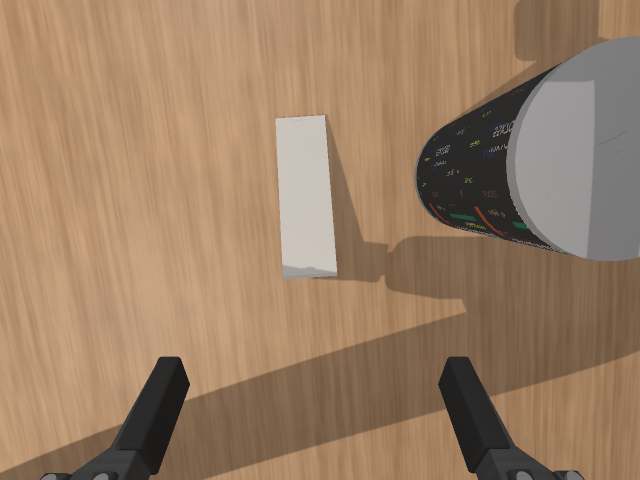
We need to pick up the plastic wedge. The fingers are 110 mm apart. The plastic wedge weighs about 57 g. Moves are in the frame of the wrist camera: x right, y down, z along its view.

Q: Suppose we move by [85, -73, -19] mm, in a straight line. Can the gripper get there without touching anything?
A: No.

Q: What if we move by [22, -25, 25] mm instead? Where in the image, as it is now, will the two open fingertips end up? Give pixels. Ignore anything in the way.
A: [251, 300] and [466, 301]

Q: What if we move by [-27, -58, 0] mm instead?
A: [122, 234] and [379, 236]

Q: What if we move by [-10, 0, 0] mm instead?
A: [162, 371] and [419, 370]

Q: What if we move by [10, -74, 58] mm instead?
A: [243, 210] and [422, 211]
